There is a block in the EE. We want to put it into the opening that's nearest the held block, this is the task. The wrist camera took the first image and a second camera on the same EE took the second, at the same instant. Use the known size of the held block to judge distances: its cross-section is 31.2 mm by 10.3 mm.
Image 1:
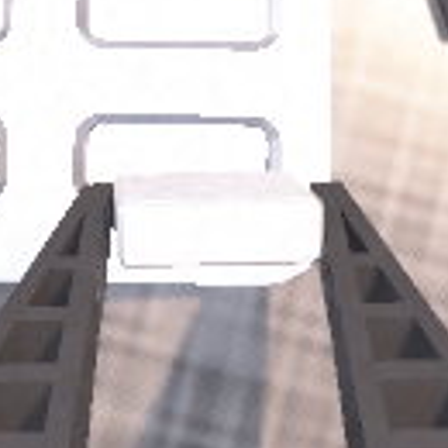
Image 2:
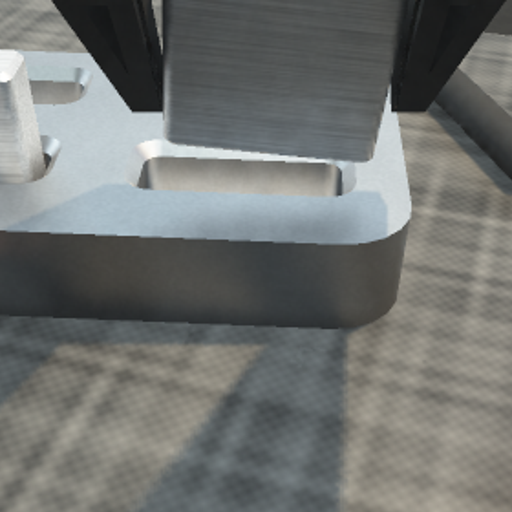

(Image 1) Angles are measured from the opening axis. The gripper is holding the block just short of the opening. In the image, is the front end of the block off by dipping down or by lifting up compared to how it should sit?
up
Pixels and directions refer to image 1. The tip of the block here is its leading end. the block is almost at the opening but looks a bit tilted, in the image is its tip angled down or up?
its tip is angled up.
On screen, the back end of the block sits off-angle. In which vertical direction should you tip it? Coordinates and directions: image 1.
Up
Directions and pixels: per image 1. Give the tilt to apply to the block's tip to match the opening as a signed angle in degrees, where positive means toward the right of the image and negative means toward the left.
+5°
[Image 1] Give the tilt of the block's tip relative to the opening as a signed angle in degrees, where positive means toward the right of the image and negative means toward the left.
-5°
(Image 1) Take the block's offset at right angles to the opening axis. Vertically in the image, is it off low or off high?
Low
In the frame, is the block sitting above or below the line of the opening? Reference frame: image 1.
Below
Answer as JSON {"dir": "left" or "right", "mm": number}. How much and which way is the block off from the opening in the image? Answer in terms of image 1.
{"dir": "right", "mm": 5}
